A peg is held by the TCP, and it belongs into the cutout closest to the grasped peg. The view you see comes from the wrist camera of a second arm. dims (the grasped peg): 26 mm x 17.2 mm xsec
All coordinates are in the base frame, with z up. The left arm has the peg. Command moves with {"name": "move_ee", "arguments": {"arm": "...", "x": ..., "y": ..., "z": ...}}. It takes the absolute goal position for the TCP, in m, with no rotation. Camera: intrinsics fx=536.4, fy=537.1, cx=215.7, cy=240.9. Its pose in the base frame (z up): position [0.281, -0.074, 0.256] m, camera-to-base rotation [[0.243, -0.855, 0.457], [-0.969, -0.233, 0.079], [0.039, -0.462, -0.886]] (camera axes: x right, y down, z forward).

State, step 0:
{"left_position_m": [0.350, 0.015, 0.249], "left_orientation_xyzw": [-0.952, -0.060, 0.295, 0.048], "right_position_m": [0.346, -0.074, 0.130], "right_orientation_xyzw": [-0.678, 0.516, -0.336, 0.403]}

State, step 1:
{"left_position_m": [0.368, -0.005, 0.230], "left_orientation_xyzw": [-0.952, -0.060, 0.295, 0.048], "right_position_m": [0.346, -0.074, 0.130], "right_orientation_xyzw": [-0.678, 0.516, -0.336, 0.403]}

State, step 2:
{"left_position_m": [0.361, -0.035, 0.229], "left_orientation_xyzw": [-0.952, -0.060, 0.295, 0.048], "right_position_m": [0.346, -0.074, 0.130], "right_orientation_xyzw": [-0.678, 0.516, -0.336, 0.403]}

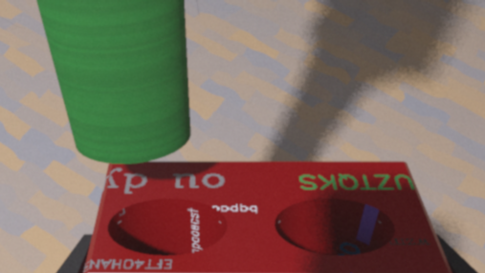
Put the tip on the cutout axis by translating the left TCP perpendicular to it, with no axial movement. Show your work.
Now at [0.361, -0.035, 0.229]
Move by [-0.007, -0.009, 0.003]
x: 0.361 - 0.007 = 0.354
y: -0.035 - 0.009 = -0.044
z: 0.229 + 0.003 = 0.232
Answer: {"name": "move_ee", "arguments": {"arm": "left", "x": 0.354, "y": -0.044, "z": 0.232}}
